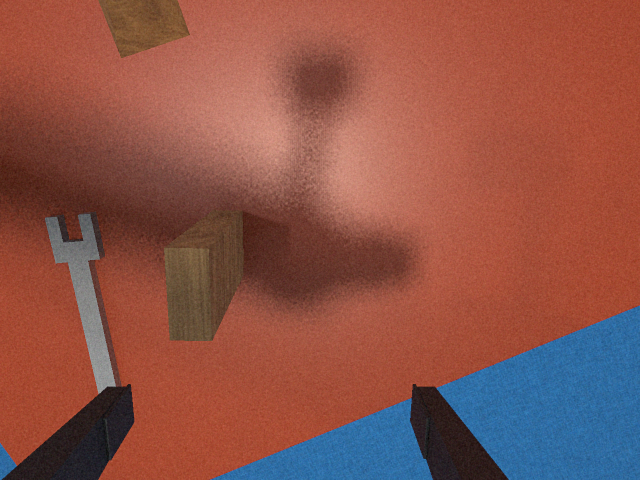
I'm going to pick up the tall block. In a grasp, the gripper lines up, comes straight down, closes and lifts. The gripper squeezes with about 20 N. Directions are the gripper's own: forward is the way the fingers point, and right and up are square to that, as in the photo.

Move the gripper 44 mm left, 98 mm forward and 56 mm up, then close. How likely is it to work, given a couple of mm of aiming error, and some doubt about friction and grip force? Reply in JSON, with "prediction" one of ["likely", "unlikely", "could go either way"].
{"prediction": "could go either way"}

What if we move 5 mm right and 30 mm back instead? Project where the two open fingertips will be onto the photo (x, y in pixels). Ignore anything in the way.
[110, 461] and [448, 459]

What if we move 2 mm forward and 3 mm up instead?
[134, 392] and [410, 391]
